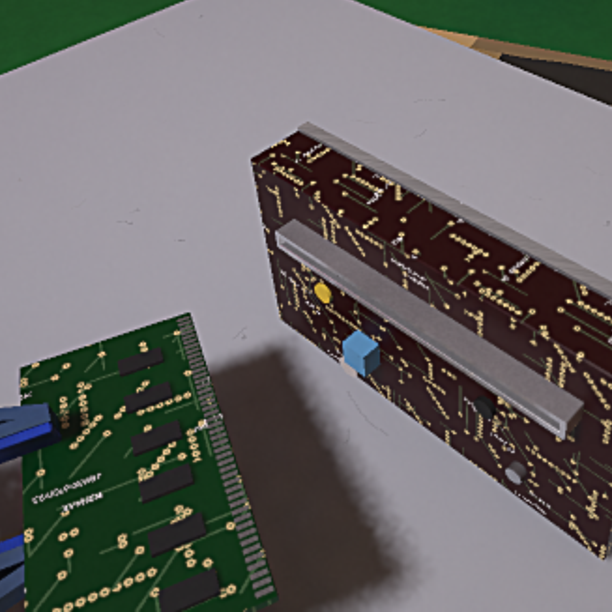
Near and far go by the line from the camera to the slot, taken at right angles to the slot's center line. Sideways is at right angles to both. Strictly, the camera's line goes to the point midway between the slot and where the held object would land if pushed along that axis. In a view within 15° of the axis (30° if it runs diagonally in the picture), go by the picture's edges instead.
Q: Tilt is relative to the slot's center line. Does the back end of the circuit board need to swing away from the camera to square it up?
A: No

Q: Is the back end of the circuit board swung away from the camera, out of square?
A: Yes

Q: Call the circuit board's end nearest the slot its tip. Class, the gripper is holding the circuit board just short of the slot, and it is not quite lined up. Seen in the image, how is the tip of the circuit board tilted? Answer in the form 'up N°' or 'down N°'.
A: down 19°

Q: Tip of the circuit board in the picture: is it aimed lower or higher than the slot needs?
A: lower

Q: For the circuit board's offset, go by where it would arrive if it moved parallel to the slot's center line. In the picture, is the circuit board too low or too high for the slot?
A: It's too high in the picture.

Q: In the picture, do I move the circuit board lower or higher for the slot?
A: Move it lower in the picture.

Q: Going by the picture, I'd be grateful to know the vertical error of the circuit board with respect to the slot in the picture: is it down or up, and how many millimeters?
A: Up, 8 mm

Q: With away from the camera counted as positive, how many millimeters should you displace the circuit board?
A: -17 mm
